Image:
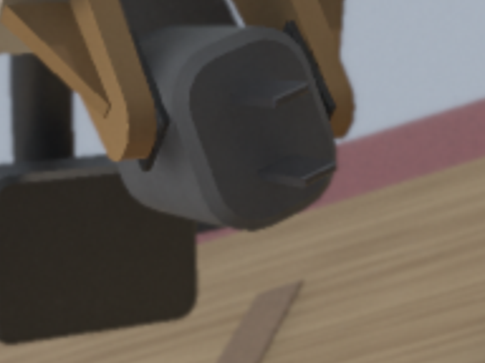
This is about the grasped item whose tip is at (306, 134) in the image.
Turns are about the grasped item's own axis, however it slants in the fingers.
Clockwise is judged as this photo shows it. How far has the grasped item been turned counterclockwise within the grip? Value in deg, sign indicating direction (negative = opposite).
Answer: 19

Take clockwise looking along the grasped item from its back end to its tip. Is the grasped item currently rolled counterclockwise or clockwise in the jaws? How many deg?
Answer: 19° clockwise

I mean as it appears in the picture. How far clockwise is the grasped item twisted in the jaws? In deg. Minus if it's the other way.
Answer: -19

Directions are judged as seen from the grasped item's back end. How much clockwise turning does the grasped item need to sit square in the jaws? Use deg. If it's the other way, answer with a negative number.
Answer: -19
